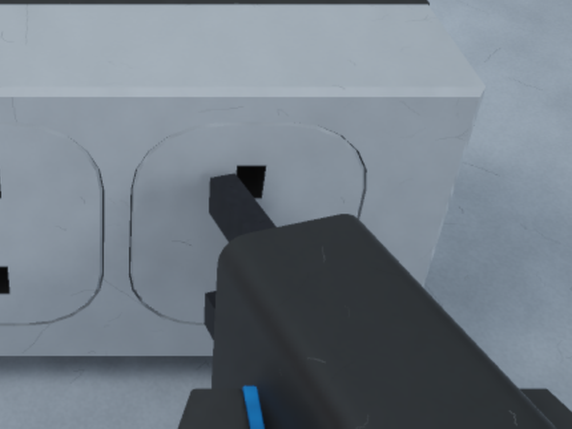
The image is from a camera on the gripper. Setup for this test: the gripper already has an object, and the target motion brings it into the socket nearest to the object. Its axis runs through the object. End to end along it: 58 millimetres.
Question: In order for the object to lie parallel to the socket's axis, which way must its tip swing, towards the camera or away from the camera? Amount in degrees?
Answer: towards, 5°

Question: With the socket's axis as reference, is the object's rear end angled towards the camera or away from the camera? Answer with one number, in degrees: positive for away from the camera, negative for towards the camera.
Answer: -5

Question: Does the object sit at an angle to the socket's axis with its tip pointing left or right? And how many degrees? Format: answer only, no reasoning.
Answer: left, 17°

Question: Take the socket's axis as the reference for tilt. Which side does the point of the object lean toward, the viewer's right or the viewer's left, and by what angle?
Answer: The viewer's left, 17°

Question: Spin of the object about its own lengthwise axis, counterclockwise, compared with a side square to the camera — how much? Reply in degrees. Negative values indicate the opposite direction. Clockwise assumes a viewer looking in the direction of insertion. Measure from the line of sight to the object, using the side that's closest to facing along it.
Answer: -28

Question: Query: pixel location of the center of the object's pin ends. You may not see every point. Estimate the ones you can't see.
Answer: [217, 249]

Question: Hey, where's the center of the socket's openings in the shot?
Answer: [242, 233]

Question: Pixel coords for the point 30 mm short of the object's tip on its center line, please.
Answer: [314, 400]

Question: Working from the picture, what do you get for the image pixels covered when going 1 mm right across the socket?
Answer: 6.3

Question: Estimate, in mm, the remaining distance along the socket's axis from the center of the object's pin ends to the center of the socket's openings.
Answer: 3 mm

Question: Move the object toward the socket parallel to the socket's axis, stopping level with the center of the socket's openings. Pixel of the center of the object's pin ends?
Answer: [214, 233]

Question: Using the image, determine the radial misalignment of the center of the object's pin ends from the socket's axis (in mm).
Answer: 5 mm
